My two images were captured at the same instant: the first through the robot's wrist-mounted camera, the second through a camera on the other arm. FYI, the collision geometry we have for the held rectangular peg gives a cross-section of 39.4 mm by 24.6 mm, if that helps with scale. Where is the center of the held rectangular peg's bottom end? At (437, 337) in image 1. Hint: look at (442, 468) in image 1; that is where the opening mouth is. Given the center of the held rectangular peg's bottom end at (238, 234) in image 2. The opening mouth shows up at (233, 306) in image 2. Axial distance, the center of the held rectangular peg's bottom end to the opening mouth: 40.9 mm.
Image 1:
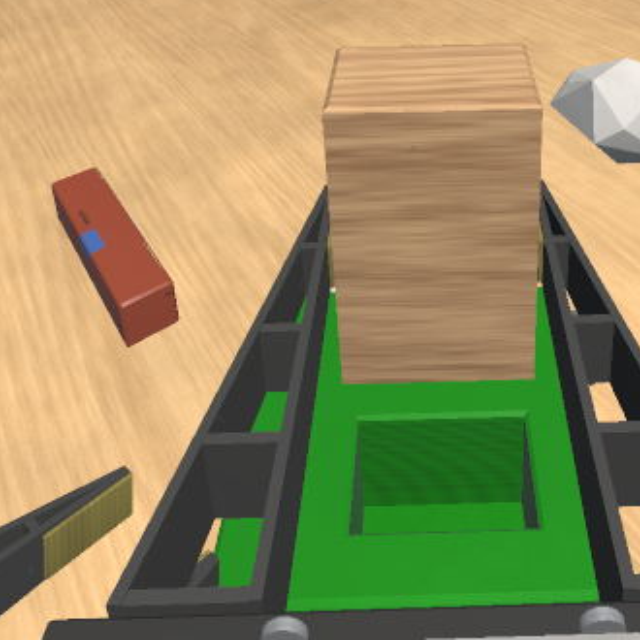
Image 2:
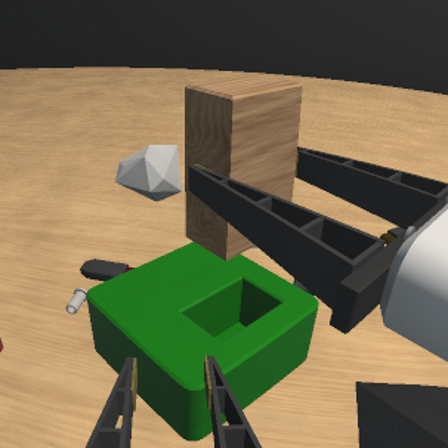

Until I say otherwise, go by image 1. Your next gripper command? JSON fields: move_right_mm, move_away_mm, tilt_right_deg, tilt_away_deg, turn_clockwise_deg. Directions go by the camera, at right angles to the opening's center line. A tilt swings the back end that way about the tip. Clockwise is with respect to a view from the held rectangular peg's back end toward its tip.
{"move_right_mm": 0.6, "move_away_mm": 0.5, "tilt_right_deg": 0, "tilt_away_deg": 0, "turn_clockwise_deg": 0}
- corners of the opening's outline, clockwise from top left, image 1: (358, 418), (524, 413), (539, 525), (348, 531)
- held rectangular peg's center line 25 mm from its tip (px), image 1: (435, 246)
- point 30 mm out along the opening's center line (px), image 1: (440, 373)
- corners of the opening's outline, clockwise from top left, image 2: (180, 310), (242, 276), (283, 301), (221, 341)
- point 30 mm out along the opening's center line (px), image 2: (236, 254)
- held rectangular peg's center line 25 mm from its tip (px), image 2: (241, 182)
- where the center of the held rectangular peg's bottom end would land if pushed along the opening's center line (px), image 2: (233, 307)
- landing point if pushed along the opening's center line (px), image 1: (440, 470)
